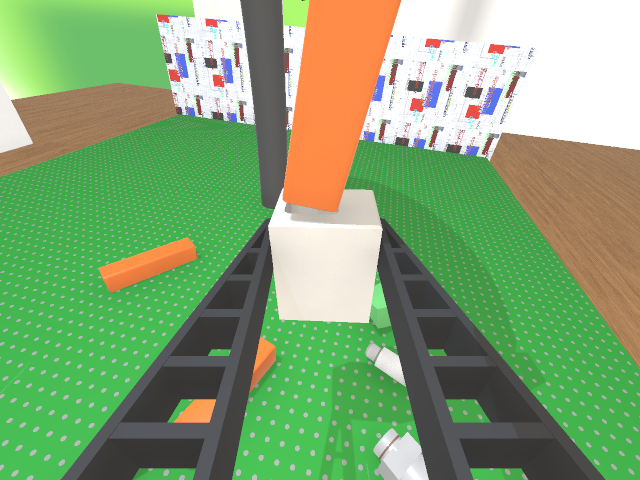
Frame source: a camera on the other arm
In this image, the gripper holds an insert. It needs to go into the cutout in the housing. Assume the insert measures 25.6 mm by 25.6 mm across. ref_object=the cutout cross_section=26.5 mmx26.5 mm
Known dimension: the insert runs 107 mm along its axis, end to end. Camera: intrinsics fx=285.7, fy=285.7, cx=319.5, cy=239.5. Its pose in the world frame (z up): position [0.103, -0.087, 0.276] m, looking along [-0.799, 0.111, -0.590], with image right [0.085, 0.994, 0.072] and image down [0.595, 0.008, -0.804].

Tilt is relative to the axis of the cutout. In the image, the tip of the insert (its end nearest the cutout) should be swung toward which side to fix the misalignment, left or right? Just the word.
right
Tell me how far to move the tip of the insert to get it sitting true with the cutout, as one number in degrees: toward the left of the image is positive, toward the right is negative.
-11.2°
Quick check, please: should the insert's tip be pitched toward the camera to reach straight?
Yes
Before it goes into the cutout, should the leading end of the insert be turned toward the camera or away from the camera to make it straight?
toward
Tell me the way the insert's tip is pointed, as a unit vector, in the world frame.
[-0.11, -0.12, -0.99]
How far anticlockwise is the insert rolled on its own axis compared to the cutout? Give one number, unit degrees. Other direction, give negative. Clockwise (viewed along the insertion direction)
0.0
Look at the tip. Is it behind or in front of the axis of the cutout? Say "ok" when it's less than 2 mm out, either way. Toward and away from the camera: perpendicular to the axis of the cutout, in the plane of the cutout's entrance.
in front
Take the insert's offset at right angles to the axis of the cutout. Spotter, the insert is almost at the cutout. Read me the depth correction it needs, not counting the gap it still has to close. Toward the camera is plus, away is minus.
-8.3 mm
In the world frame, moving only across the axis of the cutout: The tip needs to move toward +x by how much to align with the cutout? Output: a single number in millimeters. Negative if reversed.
-8.2
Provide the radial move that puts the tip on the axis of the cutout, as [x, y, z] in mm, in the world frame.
[-8.2, 0.8, -0.3]
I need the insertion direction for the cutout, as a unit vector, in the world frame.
[0.04, 0.07, -1.00]
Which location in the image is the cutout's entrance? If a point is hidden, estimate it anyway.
(312, 201)
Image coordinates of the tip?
(311, 193)
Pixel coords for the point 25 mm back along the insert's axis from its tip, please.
(322, 143)
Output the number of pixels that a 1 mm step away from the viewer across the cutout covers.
0.9
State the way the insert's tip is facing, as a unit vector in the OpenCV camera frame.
[-0.20, 0.72, 0.66]
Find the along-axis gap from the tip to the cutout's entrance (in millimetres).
8.4
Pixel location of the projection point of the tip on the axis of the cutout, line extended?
(312, 186)
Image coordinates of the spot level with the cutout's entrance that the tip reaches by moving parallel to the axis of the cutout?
(312, 208)
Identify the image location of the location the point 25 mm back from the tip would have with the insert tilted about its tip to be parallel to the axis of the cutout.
(311, 139)
